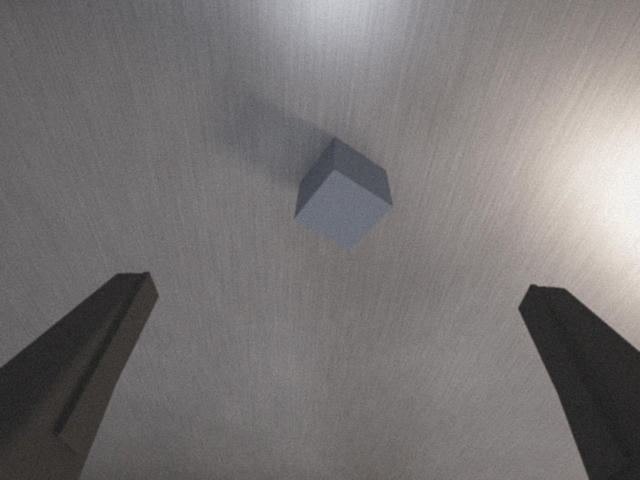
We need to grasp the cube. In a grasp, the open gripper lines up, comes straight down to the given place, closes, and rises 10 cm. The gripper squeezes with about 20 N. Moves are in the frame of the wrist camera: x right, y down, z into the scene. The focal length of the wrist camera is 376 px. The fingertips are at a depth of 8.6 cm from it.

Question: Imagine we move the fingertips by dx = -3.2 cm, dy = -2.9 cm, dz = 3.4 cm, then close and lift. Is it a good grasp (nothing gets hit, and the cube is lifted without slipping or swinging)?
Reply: No
